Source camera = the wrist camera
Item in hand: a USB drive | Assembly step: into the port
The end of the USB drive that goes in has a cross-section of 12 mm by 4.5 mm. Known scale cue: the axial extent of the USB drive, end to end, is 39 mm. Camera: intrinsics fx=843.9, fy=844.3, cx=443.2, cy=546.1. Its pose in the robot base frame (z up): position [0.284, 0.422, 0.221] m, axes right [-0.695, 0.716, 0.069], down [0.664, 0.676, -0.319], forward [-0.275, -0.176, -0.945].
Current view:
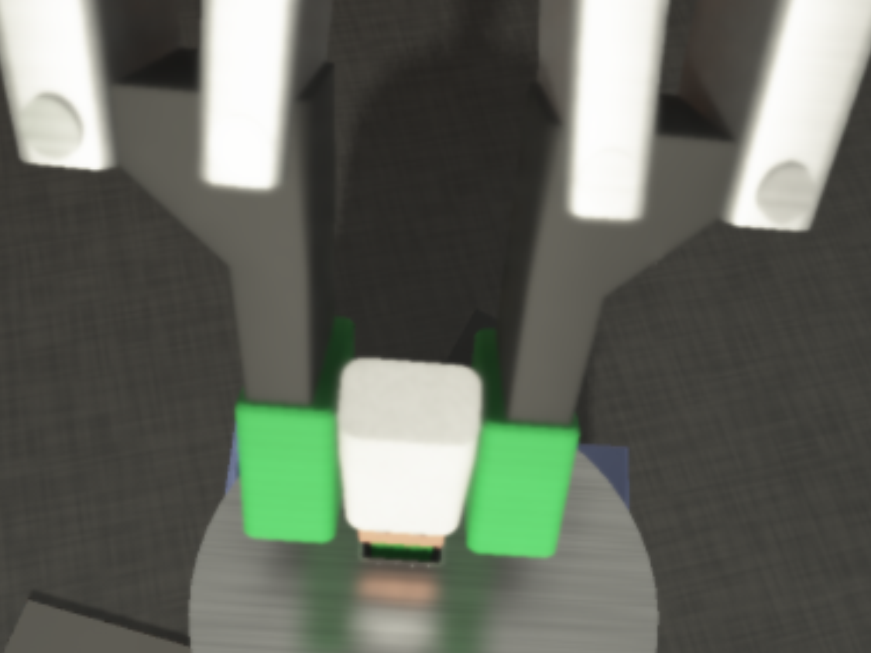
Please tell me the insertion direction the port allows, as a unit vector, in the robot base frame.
[0.00, 0.00, -1.00]
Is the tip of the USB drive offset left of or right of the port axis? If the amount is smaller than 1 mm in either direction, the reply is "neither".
neither
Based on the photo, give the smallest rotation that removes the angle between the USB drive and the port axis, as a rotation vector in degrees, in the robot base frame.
[0, 0, 0]
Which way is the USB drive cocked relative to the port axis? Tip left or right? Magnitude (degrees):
0 deg
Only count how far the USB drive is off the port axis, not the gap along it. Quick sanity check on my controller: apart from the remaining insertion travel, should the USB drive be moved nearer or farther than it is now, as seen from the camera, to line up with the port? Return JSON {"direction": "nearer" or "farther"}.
{"direction": "farther"}
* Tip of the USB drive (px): [401, 530]
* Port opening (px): [402, 546]
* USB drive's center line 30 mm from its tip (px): [407, 439]
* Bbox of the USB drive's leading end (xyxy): [359, 512, 443, 547]
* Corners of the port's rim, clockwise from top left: [363, 528], [442, 534], [440, 563], [361, 557]
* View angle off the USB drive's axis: 20 deg
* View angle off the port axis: 19 deg
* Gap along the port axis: 9 mm
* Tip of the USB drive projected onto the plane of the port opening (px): [400, 550]
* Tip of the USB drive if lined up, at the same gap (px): [403, 525]
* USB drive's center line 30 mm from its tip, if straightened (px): [407, 439]
